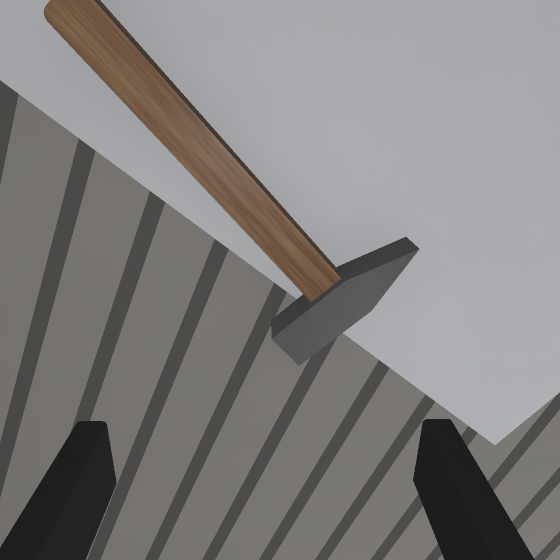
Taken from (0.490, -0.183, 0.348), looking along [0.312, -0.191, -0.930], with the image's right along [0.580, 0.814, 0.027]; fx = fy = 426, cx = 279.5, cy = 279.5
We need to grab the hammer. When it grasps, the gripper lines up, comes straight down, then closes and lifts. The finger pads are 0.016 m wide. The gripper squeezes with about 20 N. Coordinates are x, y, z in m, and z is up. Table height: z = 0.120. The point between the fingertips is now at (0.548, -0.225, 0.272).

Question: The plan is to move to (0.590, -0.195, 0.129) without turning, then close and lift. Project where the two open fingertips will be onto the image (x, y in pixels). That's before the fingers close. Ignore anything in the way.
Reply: (294, 282) and (417, 283)

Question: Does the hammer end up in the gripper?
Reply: No

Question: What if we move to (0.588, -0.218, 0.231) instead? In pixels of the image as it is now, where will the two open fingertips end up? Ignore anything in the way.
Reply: (253, 427) and (453, 426)

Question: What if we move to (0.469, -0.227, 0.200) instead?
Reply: (13, 138) and (227, 141)

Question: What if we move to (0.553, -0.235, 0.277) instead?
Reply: (88, 506) and (395, 502)

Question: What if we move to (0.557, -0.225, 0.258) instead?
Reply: (155, 434) and (415, 432)

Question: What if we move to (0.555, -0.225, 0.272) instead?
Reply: (136, 474) and (432, 470)

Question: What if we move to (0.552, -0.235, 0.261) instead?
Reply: (111, 449) and (379, 447)
